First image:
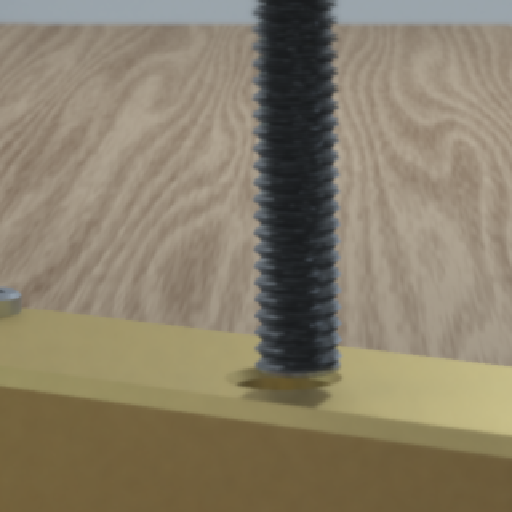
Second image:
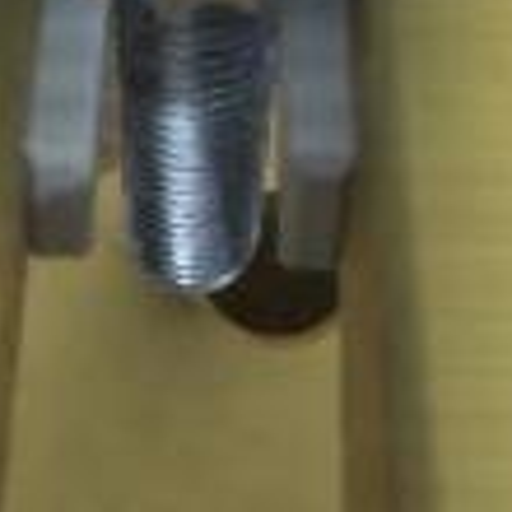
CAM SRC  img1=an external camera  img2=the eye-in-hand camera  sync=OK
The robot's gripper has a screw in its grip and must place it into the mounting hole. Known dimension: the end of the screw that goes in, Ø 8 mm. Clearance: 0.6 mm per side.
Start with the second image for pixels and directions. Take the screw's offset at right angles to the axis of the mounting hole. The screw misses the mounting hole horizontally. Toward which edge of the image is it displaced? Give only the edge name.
left
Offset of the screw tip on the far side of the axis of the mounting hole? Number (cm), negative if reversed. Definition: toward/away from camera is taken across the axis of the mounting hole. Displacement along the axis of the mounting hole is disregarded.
0.04
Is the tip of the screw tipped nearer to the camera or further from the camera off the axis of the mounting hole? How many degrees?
1° nearer
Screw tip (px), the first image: (298, 369)
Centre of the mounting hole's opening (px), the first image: (283, 377)
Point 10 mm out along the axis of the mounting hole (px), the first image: (282, 270)
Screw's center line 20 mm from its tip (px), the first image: (296, 150)
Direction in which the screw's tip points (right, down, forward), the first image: [0.01, 0.98, 0.21]
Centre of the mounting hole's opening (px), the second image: (276, 257)
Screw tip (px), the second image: (191, 230)
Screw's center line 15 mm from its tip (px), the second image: (194, 124)
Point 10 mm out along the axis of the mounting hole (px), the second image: (287, 194)
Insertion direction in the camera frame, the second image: [-0.04, 0.51, 0.86]
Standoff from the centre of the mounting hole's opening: 0.18 cm
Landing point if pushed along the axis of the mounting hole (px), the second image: (190, 241)
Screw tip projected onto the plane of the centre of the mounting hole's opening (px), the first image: (298, 388)
